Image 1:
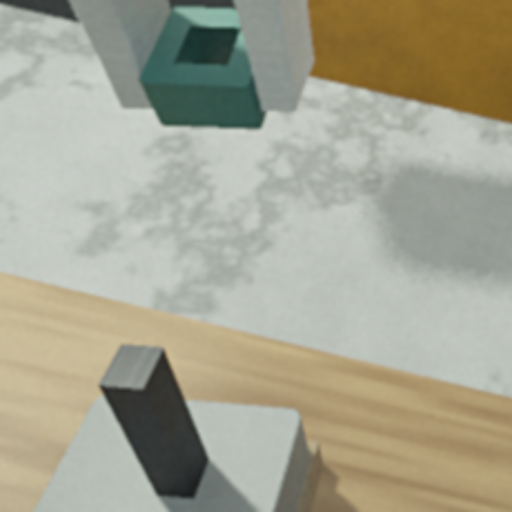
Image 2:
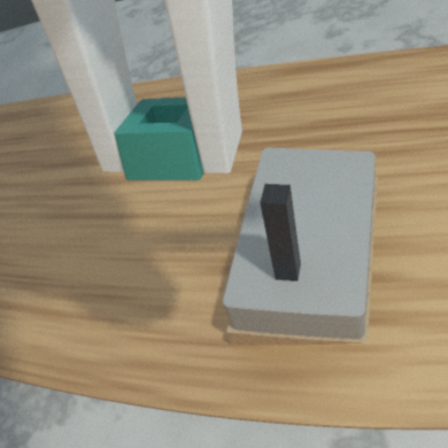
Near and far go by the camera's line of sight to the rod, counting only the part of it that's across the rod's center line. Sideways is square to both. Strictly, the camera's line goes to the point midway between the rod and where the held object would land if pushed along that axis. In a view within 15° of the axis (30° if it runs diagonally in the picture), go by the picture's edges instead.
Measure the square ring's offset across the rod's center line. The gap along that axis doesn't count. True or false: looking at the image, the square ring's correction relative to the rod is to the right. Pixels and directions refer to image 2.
True
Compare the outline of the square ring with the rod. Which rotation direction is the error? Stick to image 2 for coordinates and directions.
Counterclockwise
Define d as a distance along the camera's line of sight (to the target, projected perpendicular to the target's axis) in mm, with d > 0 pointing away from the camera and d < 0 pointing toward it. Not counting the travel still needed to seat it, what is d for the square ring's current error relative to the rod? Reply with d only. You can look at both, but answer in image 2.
-22.7
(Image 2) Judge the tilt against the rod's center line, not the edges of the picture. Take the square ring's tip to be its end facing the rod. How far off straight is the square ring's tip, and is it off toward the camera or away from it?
13°, toward the camera
